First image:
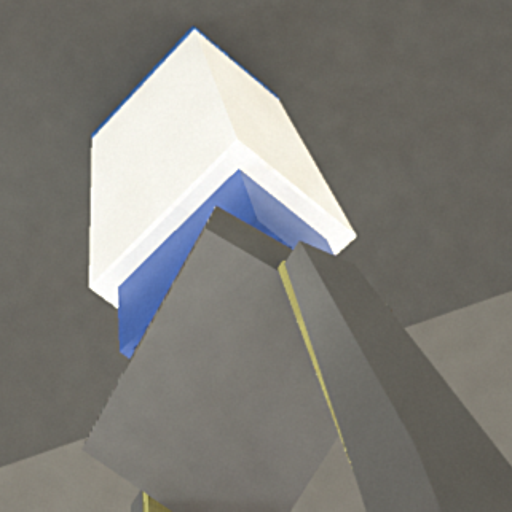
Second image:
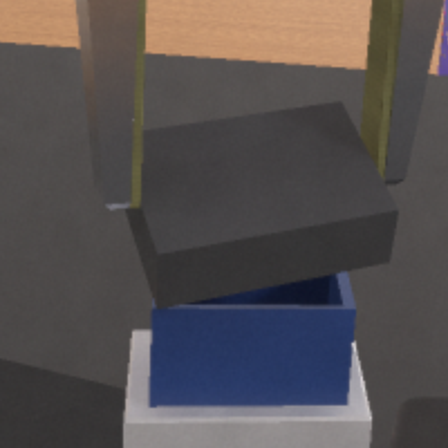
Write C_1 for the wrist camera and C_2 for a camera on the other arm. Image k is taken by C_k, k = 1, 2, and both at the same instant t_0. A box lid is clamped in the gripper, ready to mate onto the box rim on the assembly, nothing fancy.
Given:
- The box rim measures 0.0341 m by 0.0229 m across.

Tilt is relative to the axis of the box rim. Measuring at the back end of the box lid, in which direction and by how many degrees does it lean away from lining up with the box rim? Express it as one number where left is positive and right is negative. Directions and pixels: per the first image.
+11°
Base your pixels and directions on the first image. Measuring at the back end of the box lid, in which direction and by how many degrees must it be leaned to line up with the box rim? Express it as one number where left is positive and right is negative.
-11°
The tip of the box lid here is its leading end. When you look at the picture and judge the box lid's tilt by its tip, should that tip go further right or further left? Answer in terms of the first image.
The tip should go further left.
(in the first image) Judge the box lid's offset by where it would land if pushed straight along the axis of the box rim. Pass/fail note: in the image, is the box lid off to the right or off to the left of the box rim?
Off to the left
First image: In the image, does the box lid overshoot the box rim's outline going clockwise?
No.
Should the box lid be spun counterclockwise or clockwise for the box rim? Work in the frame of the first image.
Clockwise
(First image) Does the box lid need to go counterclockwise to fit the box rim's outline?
No
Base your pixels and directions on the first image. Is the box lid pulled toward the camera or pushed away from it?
pulled
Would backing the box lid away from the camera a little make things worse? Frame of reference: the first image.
No
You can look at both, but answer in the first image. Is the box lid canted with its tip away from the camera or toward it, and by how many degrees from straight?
Tip away from the camera, 17°
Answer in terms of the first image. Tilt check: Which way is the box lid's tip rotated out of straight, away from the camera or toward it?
The tip is rotated 17° away from the camera.
